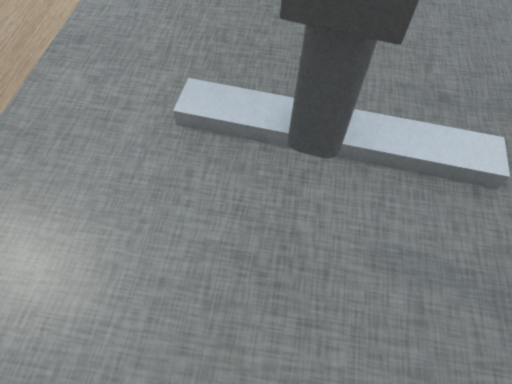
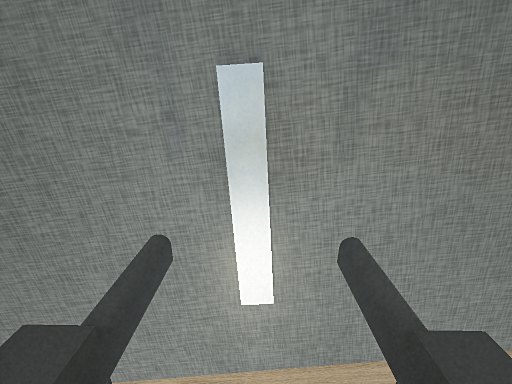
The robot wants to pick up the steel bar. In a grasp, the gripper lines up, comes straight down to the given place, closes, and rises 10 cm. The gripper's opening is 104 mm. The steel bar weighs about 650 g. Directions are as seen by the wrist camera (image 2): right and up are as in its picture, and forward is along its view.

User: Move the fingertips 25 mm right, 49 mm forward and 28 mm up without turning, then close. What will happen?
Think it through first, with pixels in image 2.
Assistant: Open fingertips: [222, 202] and [347, 204]
Their height above the table: 6 mm
Way in: clear.
The fingers overlap it by 8 mm from their tips.
Width at the pads: 30 mm
Once gripped, the pads press on it head-on.
Weight: about 650 g
Center of mass: [250, 203], 0 mm horizontally from the middle of where it's gripped
The pads can hold that.
Answer: It's held firmly, and lifts cleanly.

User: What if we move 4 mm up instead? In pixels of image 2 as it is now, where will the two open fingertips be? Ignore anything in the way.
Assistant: [173, 242] and [337, 245]

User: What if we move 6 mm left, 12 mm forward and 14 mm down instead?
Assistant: [169, 265] and [322, 267]

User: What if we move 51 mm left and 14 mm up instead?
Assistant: [92, 226] and [257, 229]

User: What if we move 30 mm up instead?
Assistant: [172, 202] and [337, 204]

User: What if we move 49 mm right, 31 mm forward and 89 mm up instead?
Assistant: [251, 122] and [388, 124]

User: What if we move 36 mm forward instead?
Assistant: [188, 238] and [321, 240]

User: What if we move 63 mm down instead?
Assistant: [172, 349] and [337, 351]
